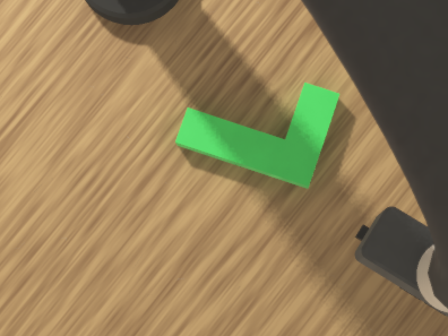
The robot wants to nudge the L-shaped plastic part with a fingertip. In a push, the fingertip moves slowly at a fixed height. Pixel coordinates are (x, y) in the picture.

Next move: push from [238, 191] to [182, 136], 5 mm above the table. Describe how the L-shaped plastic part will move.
It slides, and turns clockwise by about 10° (seen from above).
